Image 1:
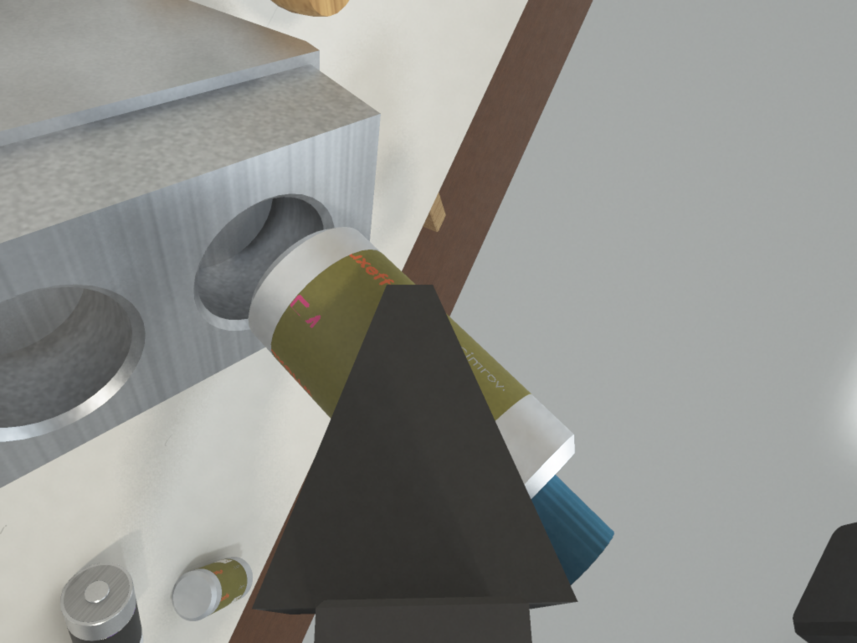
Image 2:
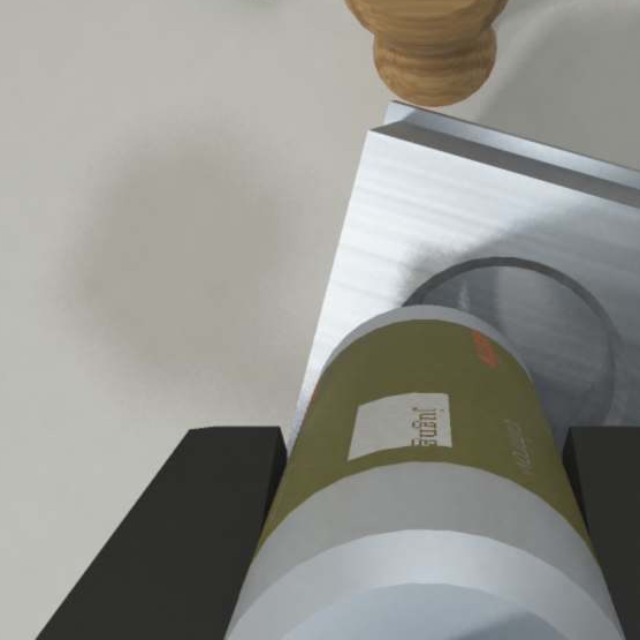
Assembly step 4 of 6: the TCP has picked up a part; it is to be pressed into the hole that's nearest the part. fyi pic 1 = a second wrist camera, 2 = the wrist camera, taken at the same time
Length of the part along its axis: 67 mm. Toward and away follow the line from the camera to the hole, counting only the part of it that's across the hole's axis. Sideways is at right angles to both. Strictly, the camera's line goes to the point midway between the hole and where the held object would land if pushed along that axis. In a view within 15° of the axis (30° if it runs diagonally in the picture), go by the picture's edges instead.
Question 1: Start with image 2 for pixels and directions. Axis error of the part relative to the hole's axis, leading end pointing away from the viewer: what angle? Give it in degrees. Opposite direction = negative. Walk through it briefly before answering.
If it were straight, the part would be seen about 24° from end-on
It's seen about 21° from end-on
Its rear end leans 24 - 21 = 3° toward the viewer, so its leading end points away from the viewer
=> 3

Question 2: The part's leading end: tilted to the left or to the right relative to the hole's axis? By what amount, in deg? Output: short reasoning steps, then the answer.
Leading end at [424, 408]
30 mm back along its center line: [424, 539]
If it were straight, that would be at [369, 542]
The difference has a component of 52.3 px to the right
At about 11.89 px/mm, that's 52.3 / 11.89 = 4.4 mm
Its rear end leans asin(4.4 / 30) = 8° that way, so its leading end points to the left
=> 8° left

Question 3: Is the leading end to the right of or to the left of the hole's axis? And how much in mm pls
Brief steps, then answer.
Leading end at [424, 408], hole at [502, 377]
Gap along the axis ≈ 13.5 mm
Pushed straight in, it lands at [440, 370]
Its miss has a component of 61.5 px to the left
Scale that way ≈ 7.58 px/mm
Offset = 61.5 / 7.58 = 8.1 mm
=> 8.1 mm left
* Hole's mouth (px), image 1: [269, 265]
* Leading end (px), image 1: [302, 277]
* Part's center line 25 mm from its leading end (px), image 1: [396, 372]
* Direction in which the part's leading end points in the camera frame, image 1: [-0.69, -0.66, 0.29]
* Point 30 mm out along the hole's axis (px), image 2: [481, 482]
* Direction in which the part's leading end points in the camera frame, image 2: [0.00, -0.13, 0.99]
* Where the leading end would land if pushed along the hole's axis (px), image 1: [260, 237]

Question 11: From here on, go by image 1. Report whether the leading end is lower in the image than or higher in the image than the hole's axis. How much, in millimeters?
2.7 mm higher

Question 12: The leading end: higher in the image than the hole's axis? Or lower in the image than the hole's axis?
Higher
